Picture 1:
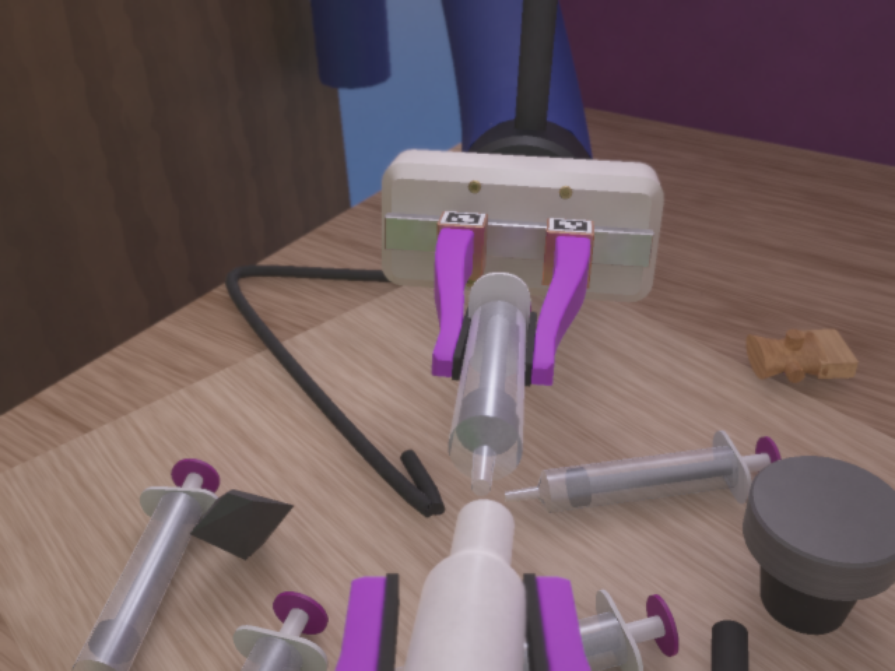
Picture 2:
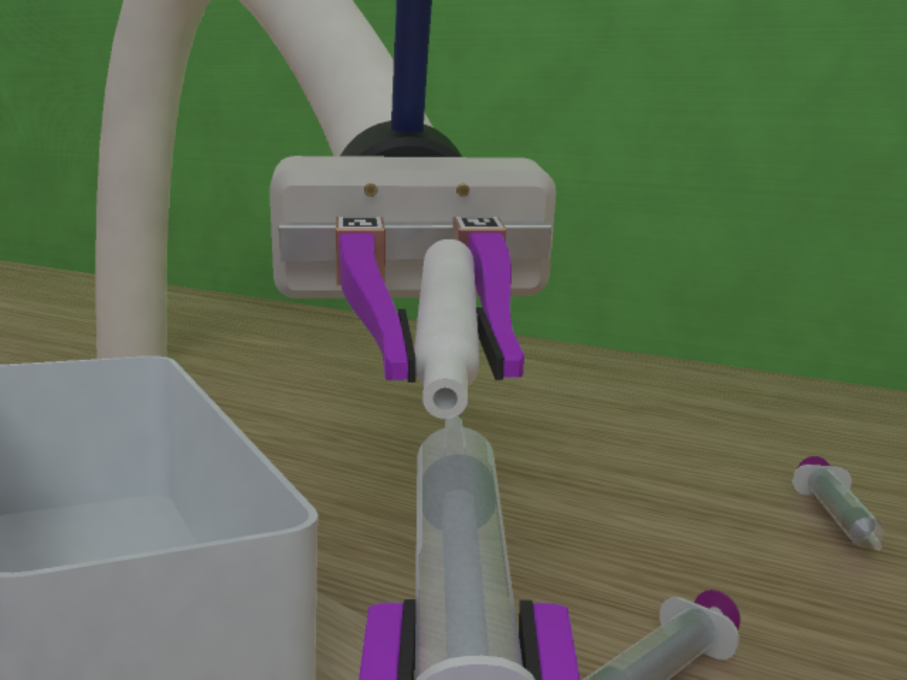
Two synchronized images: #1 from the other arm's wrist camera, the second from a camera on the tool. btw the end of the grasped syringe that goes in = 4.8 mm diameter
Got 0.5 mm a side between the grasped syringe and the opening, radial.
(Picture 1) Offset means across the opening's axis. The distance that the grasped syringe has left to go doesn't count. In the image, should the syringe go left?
No

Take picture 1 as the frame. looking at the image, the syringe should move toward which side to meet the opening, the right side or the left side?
the right side

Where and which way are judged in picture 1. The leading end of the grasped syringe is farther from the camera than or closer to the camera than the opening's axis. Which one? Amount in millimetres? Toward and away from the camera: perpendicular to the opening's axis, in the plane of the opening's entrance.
0.2 mm farther

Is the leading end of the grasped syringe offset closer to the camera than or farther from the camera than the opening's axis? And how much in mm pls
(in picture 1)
0.2 mm farther

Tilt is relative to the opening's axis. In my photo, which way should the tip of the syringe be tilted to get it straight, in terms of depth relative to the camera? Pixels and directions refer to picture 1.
Away from the camera

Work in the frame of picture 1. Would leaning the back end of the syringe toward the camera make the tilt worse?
No

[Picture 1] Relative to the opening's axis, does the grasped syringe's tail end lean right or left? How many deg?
1.8° left

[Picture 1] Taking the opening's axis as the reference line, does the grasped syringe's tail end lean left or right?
Left
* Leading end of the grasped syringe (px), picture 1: x=481, y=487
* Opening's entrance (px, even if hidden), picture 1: x=485, y=523
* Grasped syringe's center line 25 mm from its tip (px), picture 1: x=487, y=428
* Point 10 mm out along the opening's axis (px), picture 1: x=490, y=493
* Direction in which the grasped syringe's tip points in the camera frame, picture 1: [-0.09, 0.37, -0.92]
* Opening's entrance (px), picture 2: x=445, y=398
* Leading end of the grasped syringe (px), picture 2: x=453, y=422
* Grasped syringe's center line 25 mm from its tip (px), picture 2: x=457, y=485
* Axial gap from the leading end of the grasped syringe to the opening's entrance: 11.8 mm
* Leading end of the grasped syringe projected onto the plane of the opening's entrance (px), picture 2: x=453, y=399
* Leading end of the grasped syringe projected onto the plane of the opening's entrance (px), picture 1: x=475, y=523

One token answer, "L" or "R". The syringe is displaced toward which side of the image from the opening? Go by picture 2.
R
